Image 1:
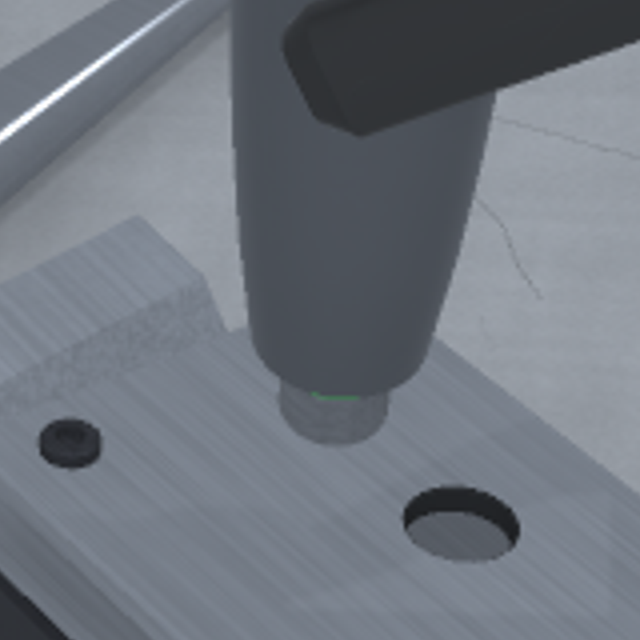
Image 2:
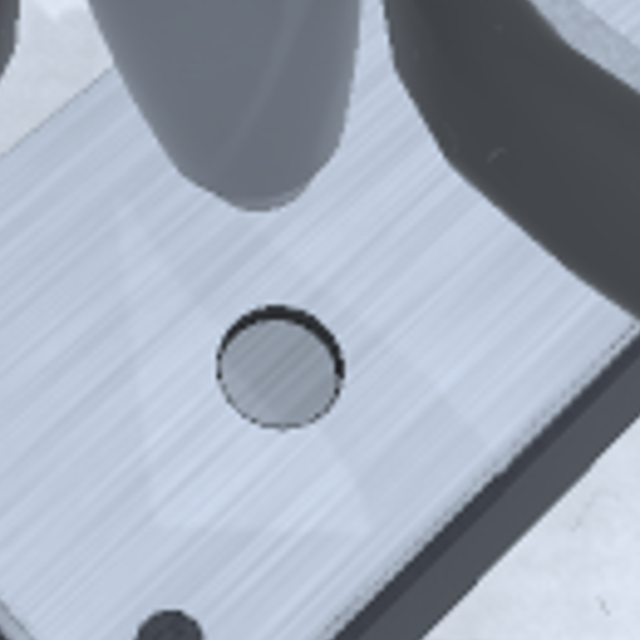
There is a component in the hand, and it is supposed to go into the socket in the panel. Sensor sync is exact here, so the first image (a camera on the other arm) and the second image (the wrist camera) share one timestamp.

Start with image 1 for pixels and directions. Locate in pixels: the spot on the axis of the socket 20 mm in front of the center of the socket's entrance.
[499, 287]
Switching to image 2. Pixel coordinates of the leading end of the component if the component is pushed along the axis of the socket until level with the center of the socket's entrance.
[247, 224]
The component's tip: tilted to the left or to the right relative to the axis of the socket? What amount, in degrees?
right, 9.3°
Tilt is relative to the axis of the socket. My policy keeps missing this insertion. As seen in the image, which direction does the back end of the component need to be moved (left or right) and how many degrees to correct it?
Right, 9.3 degrees
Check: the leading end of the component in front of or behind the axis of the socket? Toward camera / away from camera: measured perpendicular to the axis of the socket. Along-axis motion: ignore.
behind
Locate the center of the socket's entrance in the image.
[280, 366]
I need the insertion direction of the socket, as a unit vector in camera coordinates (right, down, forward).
[-0.05, 0.53, 0.85]
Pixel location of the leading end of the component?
[260, 160]
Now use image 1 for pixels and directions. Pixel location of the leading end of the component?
[333, 407]
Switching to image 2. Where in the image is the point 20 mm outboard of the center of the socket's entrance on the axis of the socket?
[312, 248]
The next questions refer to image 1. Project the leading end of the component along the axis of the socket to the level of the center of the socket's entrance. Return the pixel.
[320, 525]
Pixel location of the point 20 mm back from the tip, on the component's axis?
[354, 177]
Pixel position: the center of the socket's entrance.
[461, 523]
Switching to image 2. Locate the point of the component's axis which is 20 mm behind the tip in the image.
[231, 8]
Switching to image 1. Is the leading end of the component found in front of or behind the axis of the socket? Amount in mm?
in front, 2.4 mm
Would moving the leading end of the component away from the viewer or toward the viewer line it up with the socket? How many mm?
away, 2.4 mm
